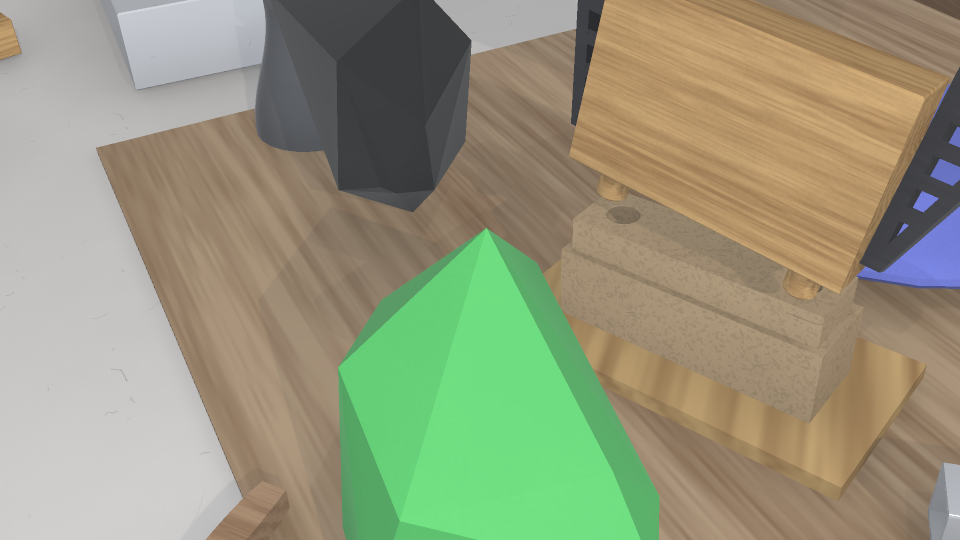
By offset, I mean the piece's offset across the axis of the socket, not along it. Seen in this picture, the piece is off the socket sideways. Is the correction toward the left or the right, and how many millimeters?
Toward the right, 2 mm

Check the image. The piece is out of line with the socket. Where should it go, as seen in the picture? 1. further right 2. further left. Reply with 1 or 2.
1

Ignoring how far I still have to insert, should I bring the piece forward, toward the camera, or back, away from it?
I should bring it back.

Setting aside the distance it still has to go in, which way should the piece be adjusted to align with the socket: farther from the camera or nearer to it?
Farther

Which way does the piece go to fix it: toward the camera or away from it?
Away from the camera, 13 mm.

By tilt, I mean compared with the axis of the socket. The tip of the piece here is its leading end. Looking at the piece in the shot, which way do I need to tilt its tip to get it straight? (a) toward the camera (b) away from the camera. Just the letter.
b

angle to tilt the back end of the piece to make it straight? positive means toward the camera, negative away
+3°

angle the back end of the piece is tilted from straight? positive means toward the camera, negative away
-3°

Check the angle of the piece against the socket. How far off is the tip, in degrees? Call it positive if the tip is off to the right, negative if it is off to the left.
-10°

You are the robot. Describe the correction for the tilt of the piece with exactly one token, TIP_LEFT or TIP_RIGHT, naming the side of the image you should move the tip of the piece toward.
TIP_RIGHT
